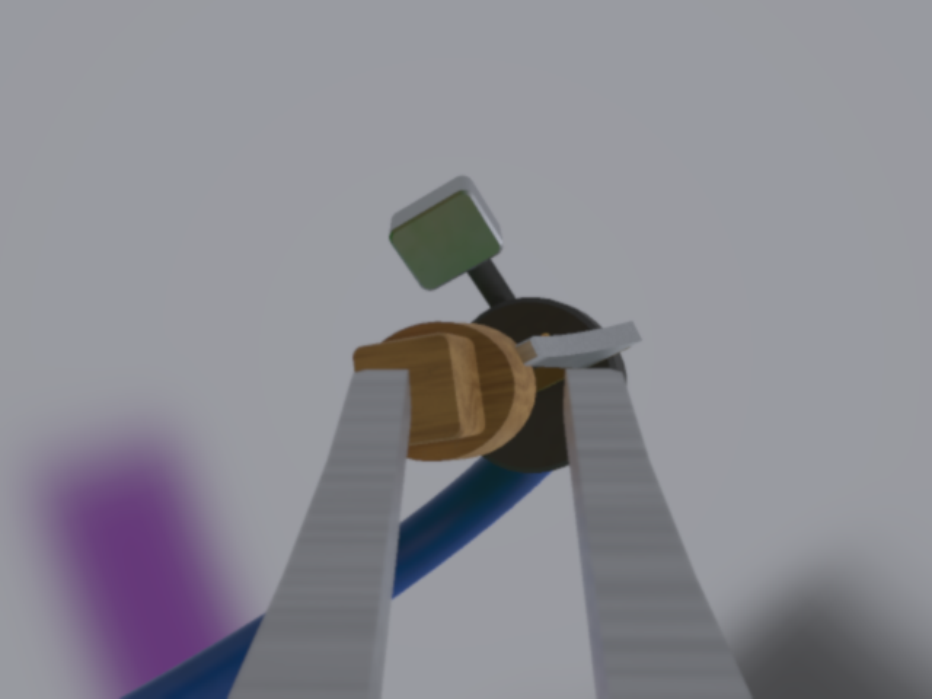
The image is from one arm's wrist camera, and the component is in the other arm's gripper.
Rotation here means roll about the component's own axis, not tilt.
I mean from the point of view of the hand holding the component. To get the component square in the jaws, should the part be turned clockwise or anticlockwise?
Clockwise
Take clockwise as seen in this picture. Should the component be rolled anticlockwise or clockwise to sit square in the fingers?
Anticlockwise
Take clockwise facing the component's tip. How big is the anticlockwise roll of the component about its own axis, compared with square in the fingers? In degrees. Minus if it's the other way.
-16.9
